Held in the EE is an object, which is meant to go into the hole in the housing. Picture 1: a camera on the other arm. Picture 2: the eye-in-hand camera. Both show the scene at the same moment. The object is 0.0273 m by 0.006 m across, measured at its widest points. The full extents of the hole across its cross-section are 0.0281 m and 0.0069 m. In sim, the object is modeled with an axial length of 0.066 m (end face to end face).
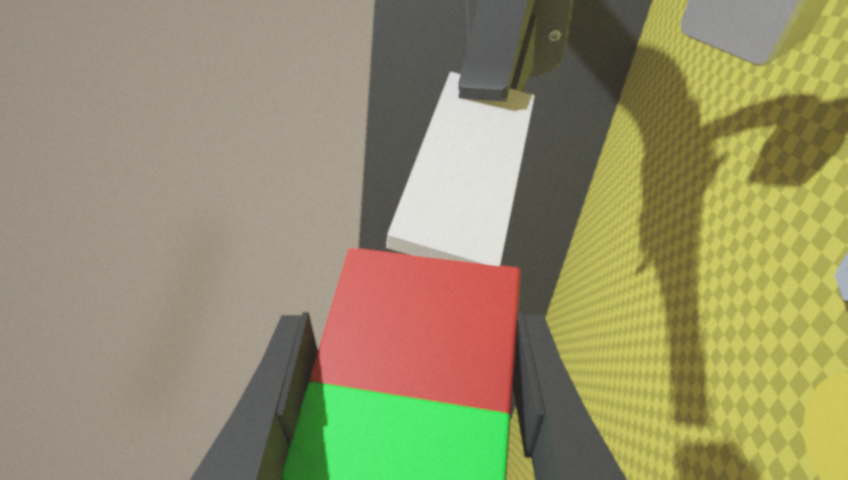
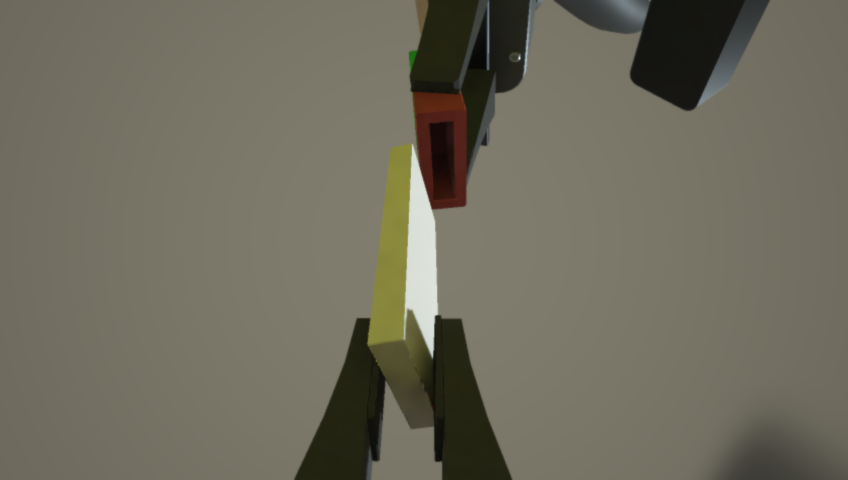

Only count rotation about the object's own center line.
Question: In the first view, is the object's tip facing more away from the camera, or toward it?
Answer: Toward
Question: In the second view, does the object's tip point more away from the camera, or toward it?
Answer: Away
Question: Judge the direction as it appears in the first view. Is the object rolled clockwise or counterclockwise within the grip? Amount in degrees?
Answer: 14° clockwise
